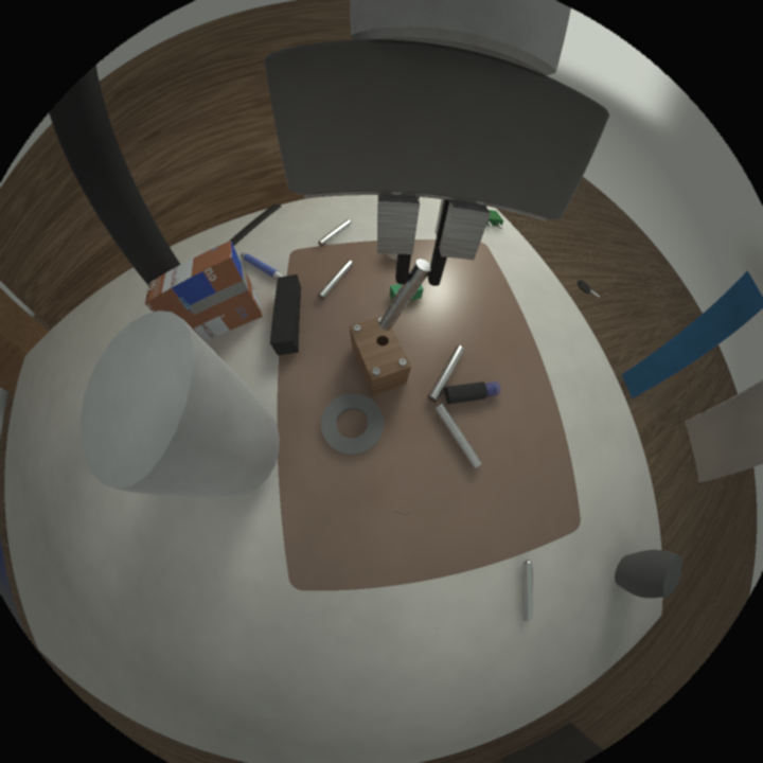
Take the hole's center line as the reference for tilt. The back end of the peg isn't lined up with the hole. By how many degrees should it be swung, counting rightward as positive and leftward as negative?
-18°
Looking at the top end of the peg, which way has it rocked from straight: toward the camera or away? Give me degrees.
Away from the camera, 2°
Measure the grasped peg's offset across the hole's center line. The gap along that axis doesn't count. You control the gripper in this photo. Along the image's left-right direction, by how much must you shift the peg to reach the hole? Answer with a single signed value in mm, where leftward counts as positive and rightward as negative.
+2 mm
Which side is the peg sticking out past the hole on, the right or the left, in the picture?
right
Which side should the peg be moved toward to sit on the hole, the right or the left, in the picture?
left
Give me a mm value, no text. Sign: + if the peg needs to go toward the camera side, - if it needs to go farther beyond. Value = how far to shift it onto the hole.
-4
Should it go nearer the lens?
No
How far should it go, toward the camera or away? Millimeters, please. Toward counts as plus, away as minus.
-4 mm
